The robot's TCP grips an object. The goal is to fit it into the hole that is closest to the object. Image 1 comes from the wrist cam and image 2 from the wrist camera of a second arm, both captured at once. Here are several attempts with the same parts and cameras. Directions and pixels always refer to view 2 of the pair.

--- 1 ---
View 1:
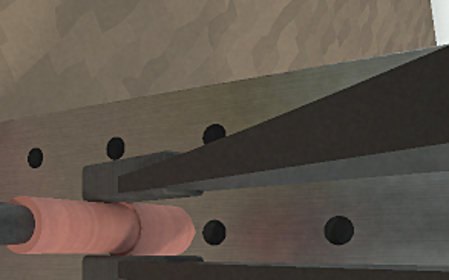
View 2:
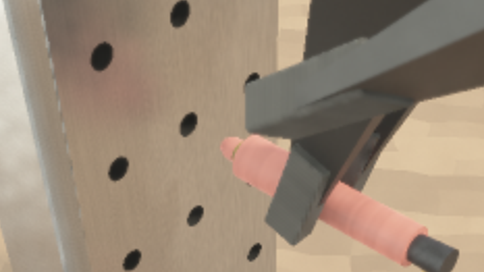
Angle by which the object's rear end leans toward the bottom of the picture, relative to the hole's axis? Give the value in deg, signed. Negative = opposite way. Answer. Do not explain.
0

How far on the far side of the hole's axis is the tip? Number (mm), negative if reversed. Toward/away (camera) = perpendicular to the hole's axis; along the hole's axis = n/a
0.0

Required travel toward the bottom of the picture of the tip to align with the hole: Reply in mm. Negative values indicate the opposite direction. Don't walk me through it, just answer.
0.0

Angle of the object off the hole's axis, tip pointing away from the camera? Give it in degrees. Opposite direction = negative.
0

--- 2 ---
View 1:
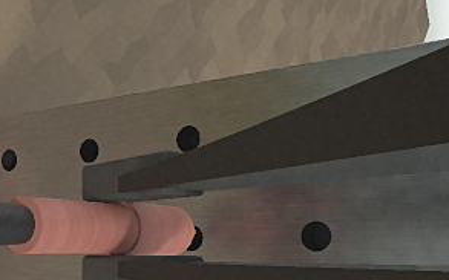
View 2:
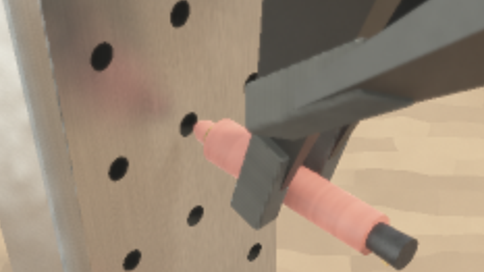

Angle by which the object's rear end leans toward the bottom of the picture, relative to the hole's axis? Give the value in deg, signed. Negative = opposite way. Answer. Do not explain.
+2

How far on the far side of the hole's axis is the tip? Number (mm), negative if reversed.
-3.3

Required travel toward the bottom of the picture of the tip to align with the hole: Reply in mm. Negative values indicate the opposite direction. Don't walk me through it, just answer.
+0.6

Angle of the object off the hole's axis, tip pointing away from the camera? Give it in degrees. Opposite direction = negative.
+2

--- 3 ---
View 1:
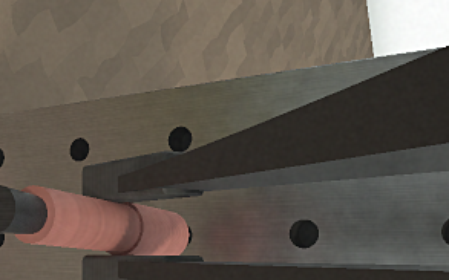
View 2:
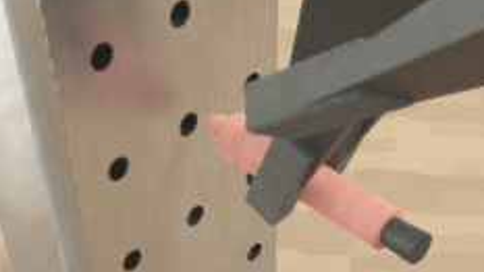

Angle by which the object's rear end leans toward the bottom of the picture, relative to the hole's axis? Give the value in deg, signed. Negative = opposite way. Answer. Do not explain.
+3

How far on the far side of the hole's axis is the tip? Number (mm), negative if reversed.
-2.4

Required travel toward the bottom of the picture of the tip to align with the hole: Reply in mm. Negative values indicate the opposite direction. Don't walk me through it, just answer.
+3.6

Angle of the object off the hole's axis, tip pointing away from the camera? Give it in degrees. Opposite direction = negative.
+2
